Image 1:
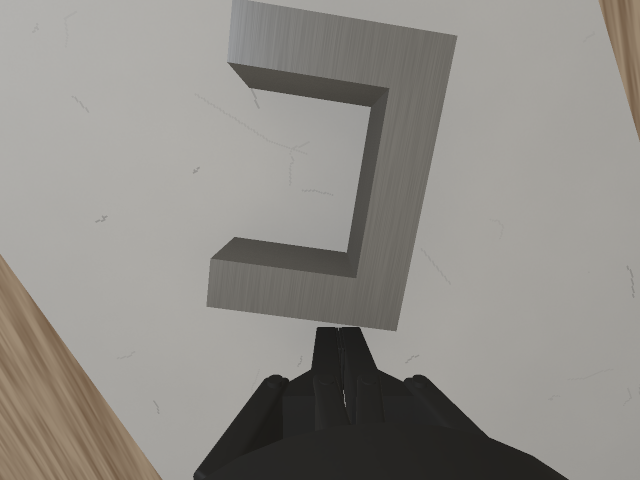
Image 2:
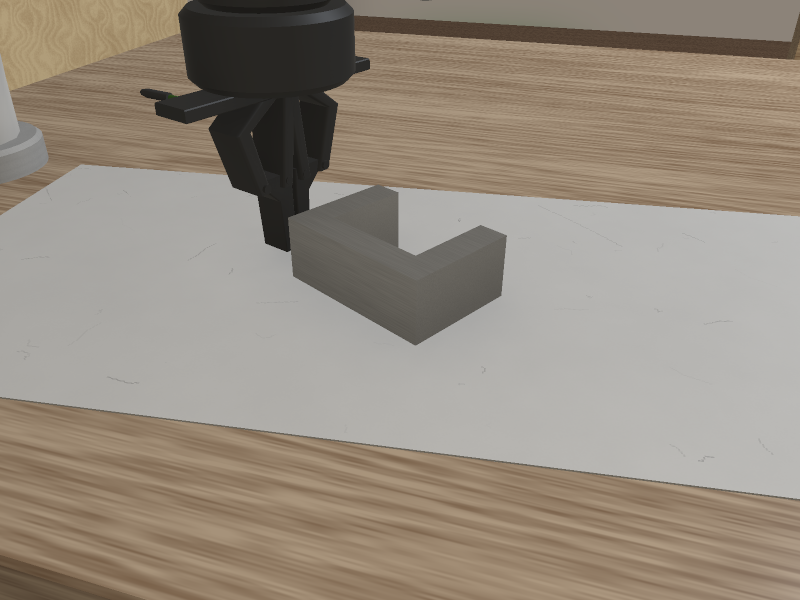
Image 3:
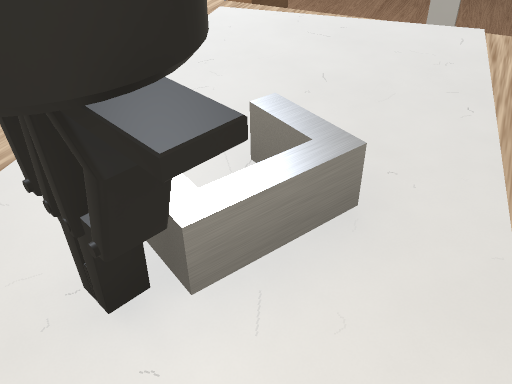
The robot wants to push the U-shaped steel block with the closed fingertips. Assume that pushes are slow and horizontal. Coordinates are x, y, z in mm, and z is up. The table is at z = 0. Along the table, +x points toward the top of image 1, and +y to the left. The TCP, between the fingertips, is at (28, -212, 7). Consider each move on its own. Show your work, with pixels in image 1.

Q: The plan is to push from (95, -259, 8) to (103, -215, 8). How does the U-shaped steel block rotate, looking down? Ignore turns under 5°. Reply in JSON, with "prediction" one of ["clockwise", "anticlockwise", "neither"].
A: Center of mass: (342, 182)
Path: (469, 181) to (349, 158)
Looking along the push, its line passes 9 mm right of the center of mass.
Pushing on the right turns it counterclockwise.
Answer: {"prediction": "anticlockwise"}

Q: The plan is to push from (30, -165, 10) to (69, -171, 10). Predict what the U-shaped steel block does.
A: Center of mass: (342, 182)
Path: (223, 345) to (232, 250)
Looking along the push, its line passes 36 mm left of the center of mass.
Pushing on the left turns it clockwise.
Answer: It slides, and turns clockwise by about 10° (seen from above).

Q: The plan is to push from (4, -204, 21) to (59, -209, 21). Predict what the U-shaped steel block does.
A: Center of mass: (342, 182)
Path: (320, 421) to (334, 284)
The line of the push goes through the center of mass.
That leaves almost no lever to turn it.
Answer: It slides along with almost no turn.
